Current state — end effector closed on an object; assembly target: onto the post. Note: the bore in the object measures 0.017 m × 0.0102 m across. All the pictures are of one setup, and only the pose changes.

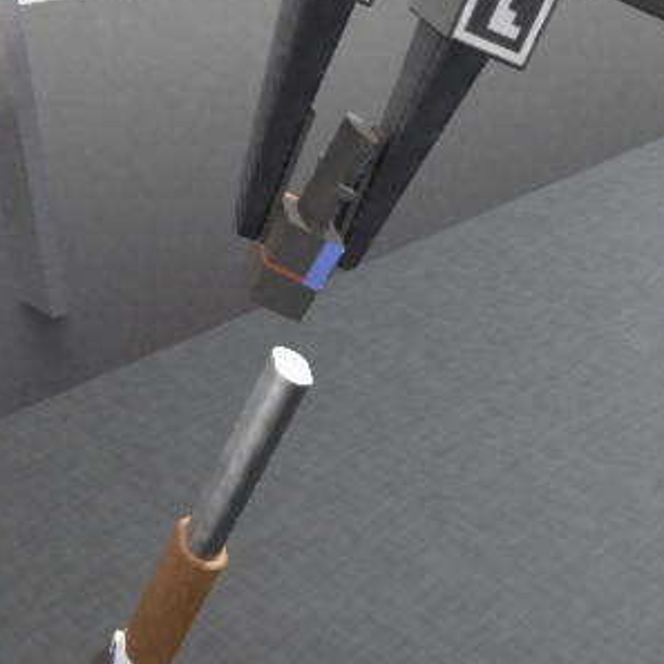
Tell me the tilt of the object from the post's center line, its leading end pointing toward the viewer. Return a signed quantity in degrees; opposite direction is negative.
1
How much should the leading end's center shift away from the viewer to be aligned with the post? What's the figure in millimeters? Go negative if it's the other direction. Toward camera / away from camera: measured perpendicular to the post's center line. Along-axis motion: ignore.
-6
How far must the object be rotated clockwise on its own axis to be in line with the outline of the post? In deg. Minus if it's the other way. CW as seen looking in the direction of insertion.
0
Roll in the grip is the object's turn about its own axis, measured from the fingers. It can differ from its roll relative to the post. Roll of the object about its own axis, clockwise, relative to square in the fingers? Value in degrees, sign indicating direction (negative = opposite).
0
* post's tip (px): (292, 365)

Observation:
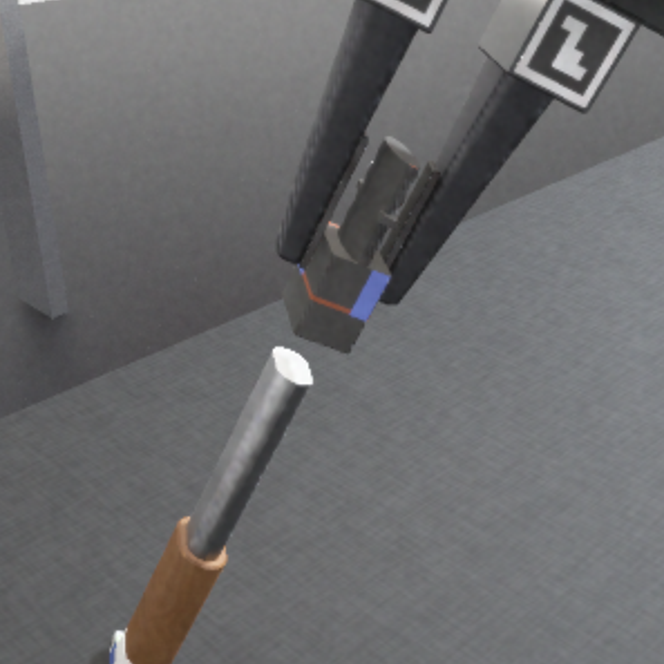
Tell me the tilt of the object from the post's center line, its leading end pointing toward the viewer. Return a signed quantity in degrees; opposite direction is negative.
0
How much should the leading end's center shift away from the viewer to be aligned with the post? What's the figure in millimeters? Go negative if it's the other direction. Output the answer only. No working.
0
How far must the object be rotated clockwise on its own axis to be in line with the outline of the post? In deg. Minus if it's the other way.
0
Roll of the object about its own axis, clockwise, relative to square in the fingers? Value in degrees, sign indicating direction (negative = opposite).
-8
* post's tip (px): (292, 365)

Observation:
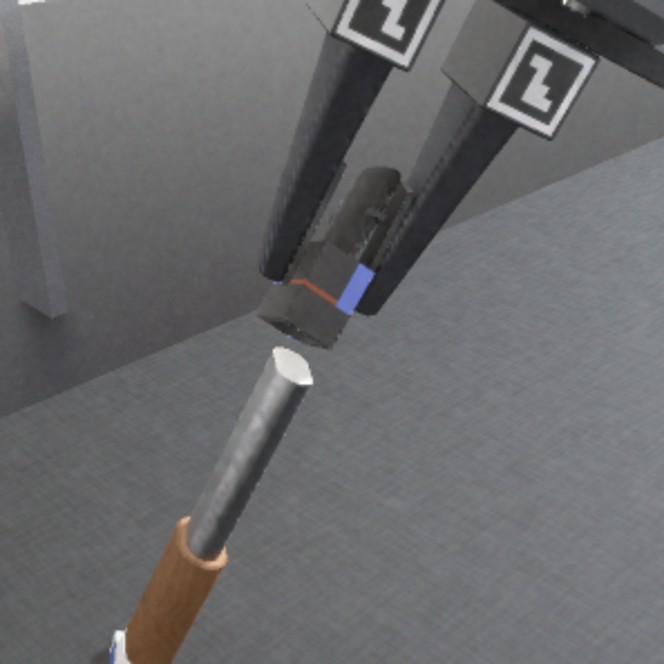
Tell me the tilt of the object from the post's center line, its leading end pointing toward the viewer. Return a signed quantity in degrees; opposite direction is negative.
29
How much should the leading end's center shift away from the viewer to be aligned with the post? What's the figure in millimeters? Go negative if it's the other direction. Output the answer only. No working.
-4
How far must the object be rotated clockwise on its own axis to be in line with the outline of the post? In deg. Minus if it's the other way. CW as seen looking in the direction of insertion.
0
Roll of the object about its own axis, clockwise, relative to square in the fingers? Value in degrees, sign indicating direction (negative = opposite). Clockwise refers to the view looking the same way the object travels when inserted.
-3
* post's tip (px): (292, 365)

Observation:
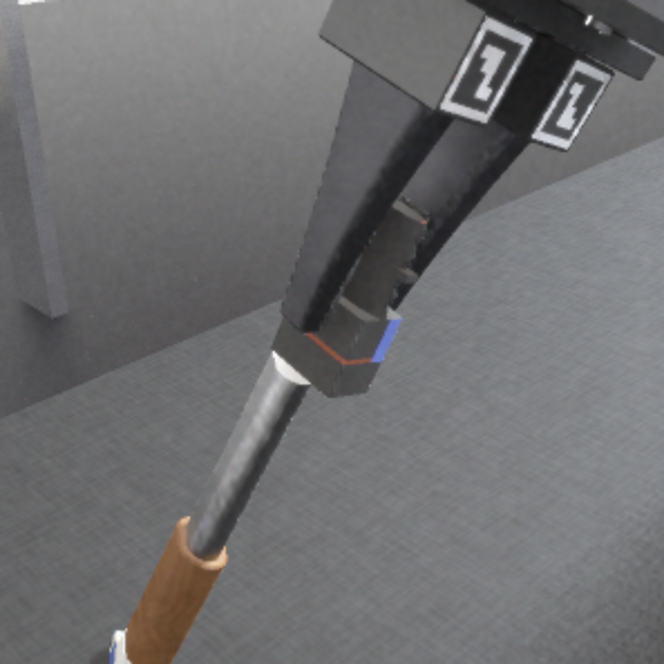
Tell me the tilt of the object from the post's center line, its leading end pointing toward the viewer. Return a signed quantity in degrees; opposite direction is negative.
-1
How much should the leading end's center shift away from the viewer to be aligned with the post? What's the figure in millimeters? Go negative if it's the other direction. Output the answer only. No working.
2
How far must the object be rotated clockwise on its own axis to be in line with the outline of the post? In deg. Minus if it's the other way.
35
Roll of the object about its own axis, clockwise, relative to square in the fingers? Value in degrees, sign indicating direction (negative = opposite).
0
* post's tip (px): (292, 365)

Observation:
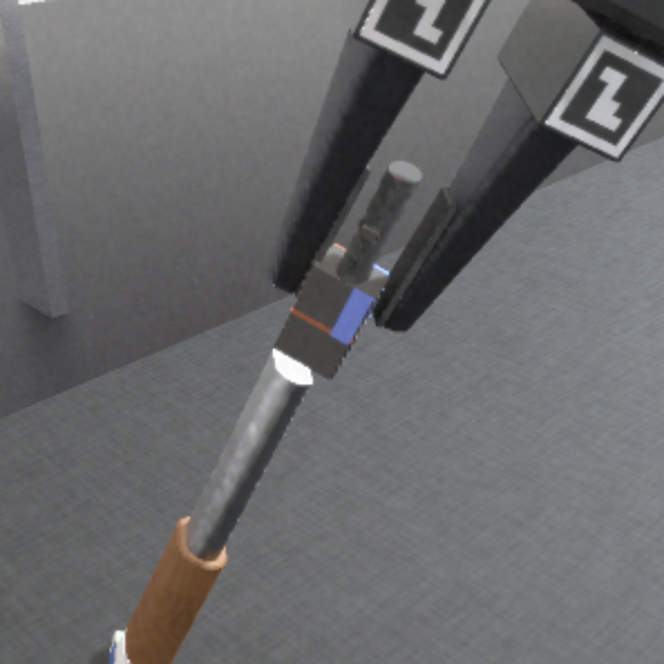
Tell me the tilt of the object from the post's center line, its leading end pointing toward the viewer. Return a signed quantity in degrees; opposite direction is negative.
0
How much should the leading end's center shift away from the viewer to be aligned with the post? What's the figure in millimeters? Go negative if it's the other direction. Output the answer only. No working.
12
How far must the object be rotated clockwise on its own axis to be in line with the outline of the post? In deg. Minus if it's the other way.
-24
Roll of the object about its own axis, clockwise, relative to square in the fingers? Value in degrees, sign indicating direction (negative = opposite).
24
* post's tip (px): (292, 365)

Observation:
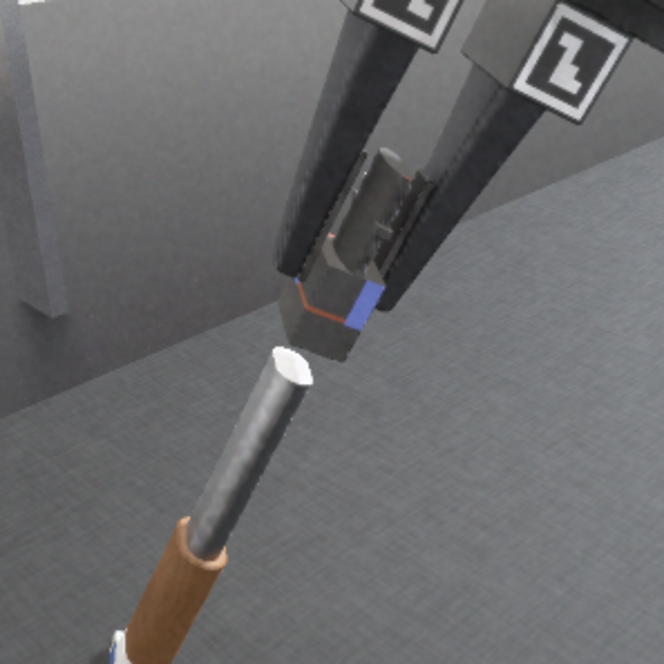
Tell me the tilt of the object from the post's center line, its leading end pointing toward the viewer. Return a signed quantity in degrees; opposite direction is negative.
0
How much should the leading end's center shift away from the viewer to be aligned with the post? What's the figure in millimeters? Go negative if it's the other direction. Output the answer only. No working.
0
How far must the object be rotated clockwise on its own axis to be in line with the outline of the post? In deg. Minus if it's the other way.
0
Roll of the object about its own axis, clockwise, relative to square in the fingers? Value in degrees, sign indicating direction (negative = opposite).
0
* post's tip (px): (292, 365)

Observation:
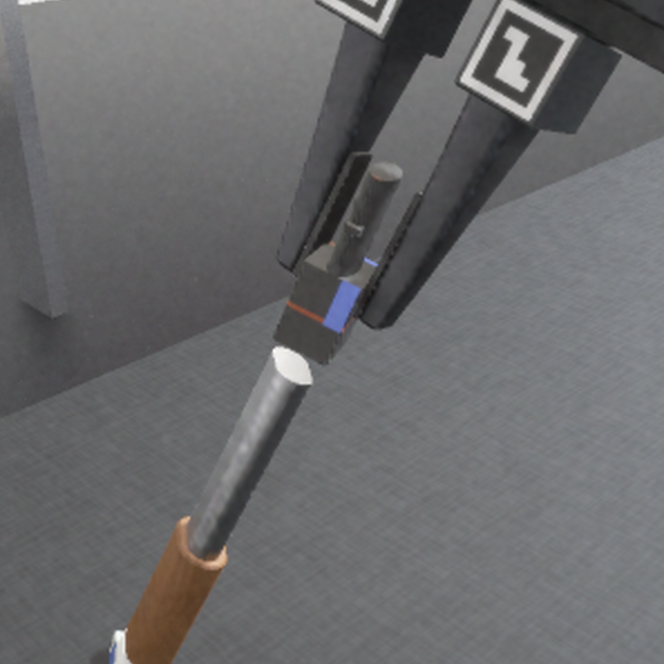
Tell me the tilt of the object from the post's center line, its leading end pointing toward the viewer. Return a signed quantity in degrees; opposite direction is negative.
-1
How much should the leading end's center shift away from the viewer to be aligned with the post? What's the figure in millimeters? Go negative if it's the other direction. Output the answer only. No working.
-5
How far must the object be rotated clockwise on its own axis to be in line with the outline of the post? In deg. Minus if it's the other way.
-26
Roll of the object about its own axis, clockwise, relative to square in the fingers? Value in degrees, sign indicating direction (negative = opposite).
-15
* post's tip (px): (292, 365)

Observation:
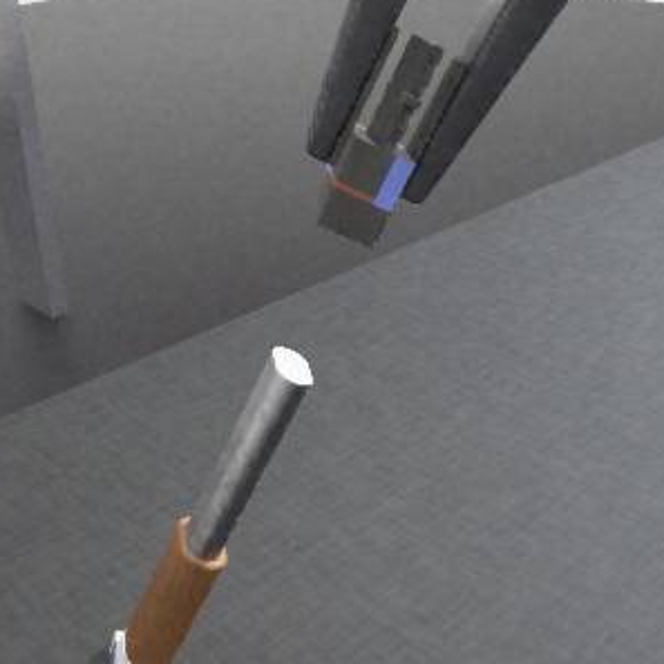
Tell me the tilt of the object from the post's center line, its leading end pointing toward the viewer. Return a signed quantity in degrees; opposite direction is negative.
3
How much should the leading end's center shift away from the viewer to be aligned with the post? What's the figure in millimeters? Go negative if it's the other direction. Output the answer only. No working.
-14
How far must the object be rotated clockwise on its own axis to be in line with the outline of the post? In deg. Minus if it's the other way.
-7
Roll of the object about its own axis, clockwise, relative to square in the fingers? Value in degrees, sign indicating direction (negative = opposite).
0
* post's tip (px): (292, 365)
